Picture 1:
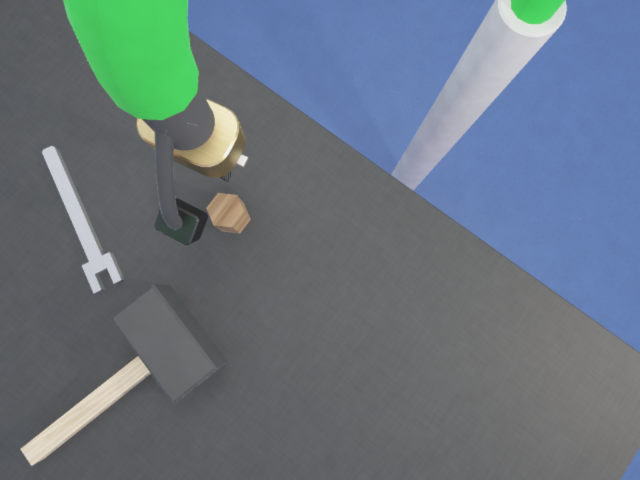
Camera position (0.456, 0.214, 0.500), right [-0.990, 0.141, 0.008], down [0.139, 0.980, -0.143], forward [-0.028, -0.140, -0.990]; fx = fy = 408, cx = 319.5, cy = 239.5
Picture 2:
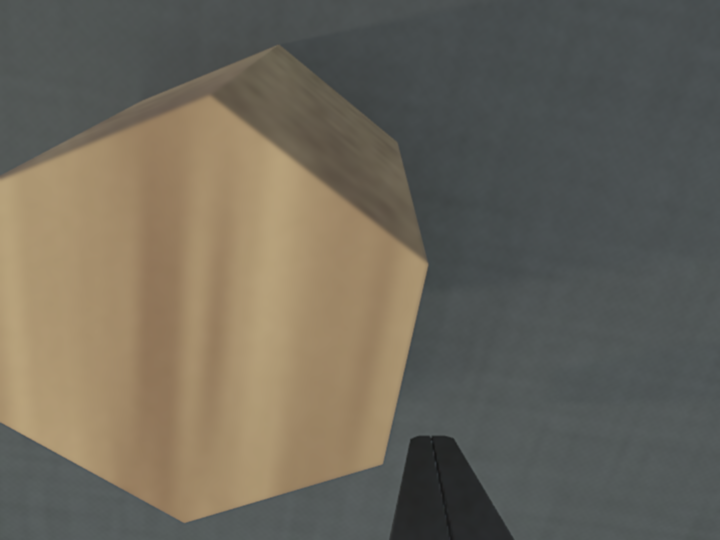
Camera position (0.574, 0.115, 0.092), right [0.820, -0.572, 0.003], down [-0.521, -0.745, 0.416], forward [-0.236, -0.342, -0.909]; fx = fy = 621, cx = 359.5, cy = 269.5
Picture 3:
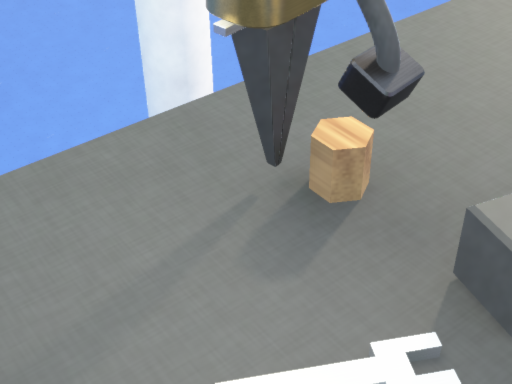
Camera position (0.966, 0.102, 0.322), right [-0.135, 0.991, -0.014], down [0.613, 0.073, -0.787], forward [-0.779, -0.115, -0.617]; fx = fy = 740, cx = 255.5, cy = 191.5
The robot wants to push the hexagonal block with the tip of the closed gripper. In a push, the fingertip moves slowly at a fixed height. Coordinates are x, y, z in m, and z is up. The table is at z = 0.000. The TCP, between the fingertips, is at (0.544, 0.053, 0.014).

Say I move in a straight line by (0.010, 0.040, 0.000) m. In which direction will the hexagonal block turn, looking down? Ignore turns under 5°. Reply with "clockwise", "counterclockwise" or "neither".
counterclockwise
